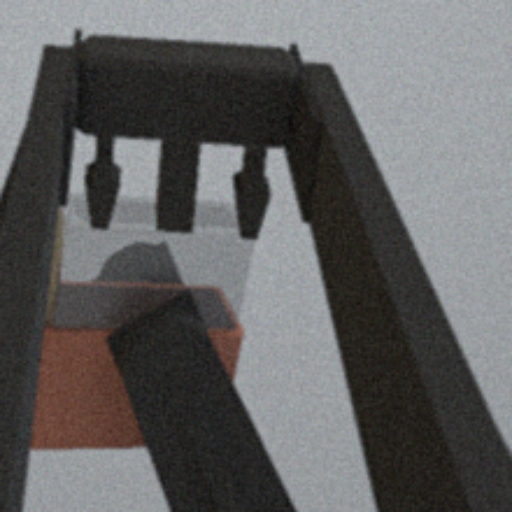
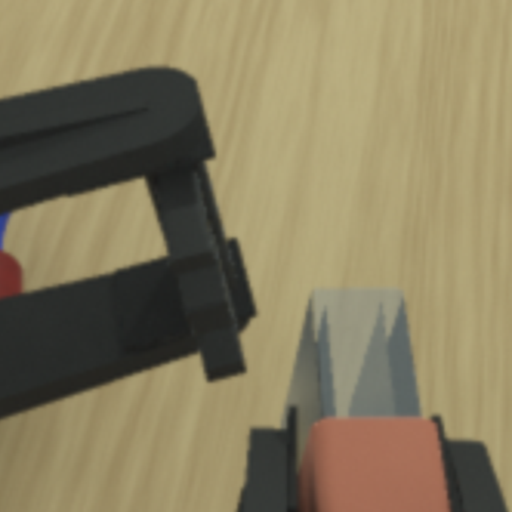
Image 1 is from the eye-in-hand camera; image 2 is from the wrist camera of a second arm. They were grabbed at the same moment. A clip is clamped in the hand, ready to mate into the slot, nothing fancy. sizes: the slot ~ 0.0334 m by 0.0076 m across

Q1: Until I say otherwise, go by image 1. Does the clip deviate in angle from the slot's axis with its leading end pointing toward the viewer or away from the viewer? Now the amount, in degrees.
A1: 11° away
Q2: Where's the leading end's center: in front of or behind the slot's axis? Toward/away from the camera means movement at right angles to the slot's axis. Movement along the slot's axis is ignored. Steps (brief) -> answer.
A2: Image 1: leading end at (173, 221), slot at (156, 213)
Image 2: leading end at (210, 320), slot at (337, 360)
Let g be the gap along the axis, d the offset away from image 1's camera, and s the offset to the right in image 1
s ≈ 3.4 mm
In image 1 it looks -0.5 mm out along the axis: 0.88 g + 0.47 d = -0.5
In image 2 it looks -18.2 mm across the axis (right is positive): 0.98 d - 0.21 s = -18.2
Solving: g = 9.0 mm, d = -17.8 mm
Answer: in front
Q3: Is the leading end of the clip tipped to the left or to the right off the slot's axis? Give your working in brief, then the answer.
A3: Leading end at (173, 221)
30 mm back along its center line: (187, 66)
If it were straight, that would be at (206, 56)
The difference has a component of 17.4 px to the left
At about 5.9 px/mm, that's 17.4 / 5.9 = 2.9 mm
Its back end leans asin(2.9 / 30) = 6° that way, so its leading end points to the right
Answer: right
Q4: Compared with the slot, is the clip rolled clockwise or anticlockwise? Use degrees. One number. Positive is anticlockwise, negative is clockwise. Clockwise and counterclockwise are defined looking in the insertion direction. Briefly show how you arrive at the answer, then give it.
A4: Across its leading end, its midline runs from (91, 215) to (256, 227)
Matched to the slot, that would run from (92, 230) to (251, 213)
So it's rolled about 14° clockwise
Answer: -14
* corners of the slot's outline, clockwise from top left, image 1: (70, 198), (228, 206), (241, 228), (78, 220)
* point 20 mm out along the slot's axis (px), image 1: (176, 115)
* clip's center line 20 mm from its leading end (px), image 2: (190, 225)
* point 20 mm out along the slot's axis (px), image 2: (325, 245)
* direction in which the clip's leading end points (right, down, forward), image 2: [0.20, 0.60, -0.77]
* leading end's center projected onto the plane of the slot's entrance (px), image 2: (211, 374)
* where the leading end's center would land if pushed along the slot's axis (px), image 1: (163, 269)
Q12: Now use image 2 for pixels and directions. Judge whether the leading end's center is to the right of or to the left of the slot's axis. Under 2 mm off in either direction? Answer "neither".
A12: left
